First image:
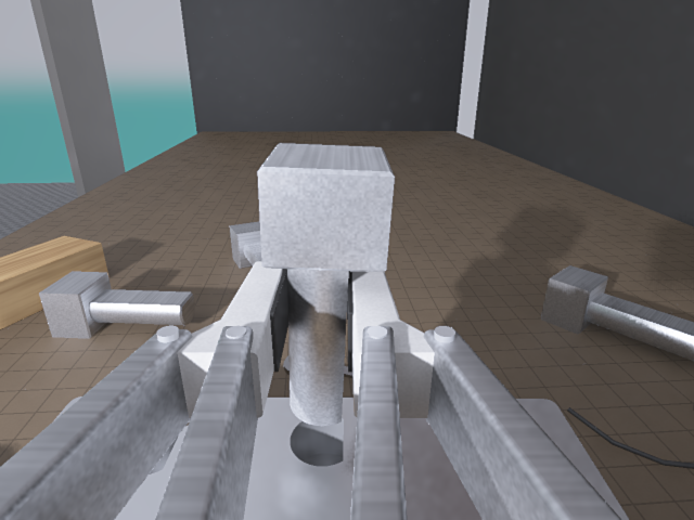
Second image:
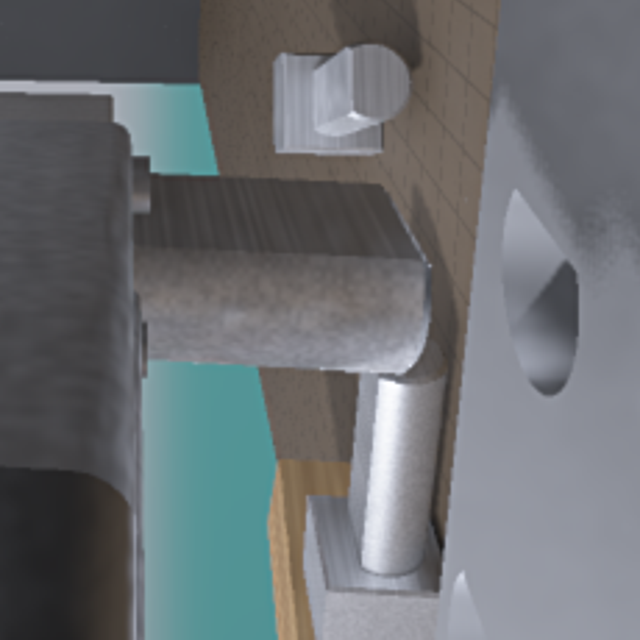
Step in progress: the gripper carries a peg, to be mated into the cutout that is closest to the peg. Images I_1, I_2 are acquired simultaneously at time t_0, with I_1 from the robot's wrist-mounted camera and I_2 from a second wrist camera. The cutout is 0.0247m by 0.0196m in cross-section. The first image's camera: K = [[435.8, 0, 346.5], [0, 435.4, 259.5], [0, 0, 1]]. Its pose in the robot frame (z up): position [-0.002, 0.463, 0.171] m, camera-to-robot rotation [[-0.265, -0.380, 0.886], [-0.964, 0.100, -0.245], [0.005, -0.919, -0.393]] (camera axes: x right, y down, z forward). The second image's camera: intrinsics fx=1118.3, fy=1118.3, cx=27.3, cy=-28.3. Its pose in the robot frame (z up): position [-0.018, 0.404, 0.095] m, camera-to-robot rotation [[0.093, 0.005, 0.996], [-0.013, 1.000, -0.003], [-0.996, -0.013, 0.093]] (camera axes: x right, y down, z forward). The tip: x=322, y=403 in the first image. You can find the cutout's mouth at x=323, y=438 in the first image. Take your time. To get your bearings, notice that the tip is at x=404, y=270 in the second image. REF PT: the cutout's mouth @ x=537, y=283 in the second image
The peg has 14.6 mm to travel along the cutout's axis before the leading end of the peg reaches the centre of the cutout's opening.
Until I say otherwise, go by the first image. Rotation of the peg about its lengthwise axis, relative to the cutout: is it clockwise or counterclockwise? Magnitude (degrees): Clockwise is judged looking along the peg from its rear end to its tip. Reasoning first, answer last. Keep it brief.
Across its tip, its midline runs from x=300, y=402 to x=345, y=404
Matched to the cutout, that would run from x=300, y=402 to x=345, y=404
So it's rolled about 0°
Final answer: 0°

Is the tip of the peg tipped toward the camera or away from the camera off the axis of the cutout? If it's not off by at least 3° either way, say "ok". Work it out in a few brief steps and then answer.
If it were straight, the peg would be seen about 49° from end-on
It's seen about 47° from end-on
Its rear end leans 49 - 47 = 2° toward the camera, so its tip points away from the camera
Final answer: ok

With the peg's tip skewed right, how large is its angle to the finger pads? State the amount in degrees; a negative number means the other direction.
-2

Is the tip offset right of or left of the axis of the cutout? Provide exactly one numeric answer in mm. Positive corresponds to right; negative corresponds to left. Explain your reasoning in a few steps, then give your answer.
Tip at x=322, y=403, cutout at x=323, y=438
Gap along the axis ≈ 14.6 mm
Pushed straight in, it lands at x=323, y=434
Its miss has a component of 0.1 px right
Scale that way ≈ 2.71 px/mm
Offset = 0.1 / 2.71 = 0.0 mm
Final answer: 0.0

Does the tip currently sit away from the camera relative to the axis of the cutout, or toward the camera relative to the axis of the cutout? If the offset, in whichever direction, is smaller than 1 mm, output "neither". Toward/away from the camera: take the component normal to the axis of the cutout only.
Away

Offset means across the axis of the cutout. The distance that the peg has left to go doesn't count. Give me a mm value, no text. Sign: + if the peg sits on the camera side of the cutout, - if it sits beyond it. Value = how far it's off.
-2.1

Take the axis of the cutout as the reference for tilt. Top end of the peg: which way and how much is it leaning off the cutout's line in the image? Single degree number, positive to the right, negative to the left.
2°

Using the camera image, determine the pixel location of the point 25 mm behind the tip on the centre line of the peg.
x=324, y=346

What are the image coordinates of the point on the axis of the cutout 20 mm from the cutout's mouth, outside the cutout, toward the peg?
x=322, y=395

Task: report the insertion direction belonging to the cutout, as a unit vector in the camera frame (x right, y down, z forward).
[-0.01, 0.92, 0.39]

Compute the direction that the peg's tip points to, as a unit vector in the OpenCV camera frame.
[-0.04, 0.90, 0.42]

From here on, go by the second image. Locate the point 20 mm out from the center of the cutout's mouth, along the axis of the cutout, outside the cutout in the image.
x=361, y=277

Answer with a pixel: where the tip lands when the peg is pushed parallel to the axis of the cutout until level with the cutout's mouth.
x=530, y=275

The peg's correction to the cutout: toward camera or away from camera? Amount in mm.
Toward camera, 1.9 mm.

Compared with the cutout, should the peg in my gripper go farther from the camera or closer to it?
It should go closer to the camera.
